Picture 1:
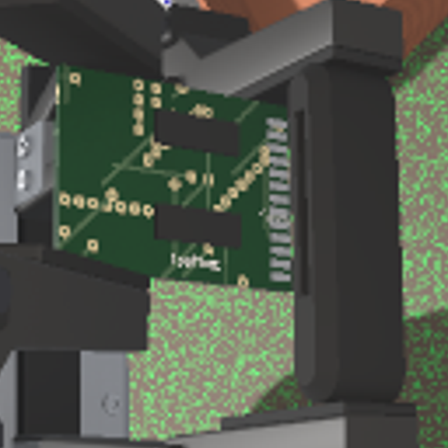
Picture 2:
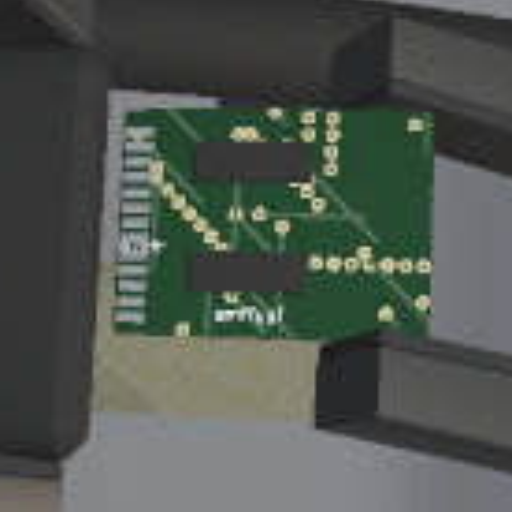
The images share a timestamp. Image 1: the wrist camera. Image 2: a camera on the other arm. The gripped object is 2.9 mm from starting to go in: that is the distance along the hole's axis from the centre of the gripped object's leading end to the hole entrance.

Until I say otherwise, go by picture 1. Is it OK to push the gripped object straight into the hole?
Yes. It's lined up and straight, so push it straight in.
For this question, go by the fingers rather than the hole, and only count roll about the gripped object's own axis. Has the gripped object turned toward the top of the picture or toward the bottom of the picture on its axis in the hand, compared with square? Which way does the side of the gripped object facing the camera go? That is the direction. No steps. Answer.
up
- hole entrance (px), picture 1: (302, 201)
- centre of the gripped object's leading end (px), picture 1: (287, 199)
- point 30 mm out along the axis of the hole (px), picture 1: (135, 176)
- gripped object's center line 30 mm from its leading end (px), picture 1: (117, 173)
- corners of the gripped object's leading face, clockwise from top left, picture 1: (282, 109), (288, 107), (292, 291), (286, 293)
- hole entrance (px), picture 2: (97, 220)
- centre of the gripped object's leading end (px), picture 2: (120, 220)
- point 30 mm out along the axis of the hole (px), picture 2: (331, 224)
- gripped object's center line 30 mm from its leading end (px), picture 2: (355, 225)
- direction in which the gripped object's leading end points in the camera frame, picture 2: [-0.96, -0.05, 0.29]
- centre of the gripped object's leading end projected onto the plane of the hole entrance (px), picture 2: (98, 220)
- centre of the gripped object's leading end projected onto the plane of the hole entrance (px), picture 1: (302, 201)
